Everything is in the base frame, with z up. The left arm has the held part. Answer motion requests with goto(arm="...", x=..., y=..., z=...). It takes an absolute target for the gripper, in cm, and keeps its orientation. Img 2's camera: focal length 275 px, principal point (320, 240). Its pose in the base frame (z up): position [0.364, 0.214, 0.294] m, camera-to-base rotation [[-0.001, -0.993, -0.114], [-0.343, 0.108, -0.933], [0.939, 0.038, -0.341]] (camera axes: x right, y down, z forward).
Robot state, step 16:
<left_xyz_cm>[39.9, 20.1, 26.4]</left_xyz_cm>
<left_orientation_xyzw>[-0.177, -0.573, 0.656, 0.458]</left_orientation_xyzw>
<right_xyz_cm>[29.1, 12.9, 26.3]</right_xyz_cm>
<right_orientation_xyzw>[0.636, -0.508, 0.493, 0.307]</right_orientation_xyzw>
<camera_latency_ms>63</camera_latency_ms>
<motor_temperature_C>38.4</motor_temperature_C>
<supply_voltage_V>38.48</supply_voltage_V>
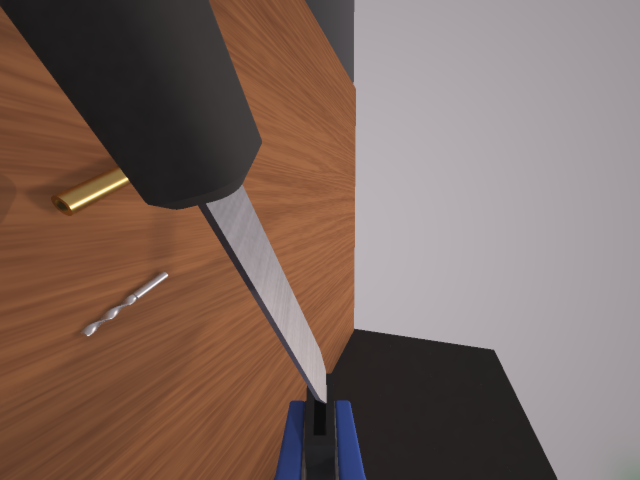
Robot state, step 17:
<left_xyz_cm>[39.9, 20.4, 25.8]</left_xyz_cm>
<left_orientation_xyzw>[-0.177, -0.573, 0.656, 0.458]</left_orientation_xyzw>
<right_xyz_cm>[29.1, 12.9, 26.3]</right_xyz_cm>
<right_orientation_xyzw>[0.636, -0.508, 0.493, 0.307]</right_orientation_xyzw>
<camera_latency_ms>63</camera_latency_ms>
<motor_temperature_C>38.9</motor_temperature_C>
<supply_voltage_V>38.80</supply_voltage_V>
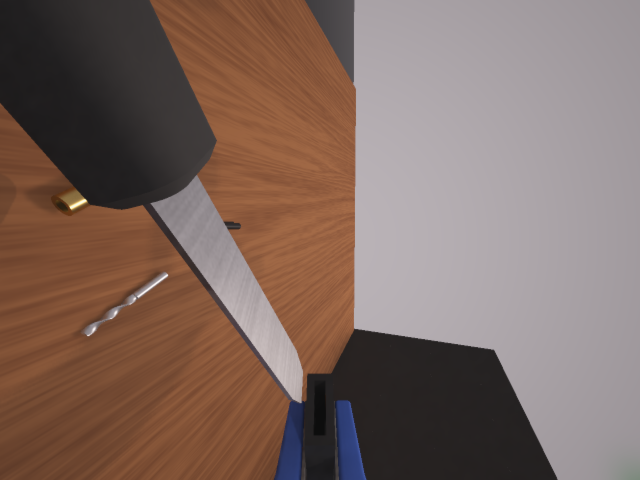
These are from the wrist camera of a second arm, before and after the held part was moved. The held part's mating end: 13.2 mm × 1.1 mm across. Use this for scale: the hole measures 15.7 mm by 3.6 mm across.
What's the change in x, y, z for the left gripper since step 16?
[0.0, 0.3, -0.6]
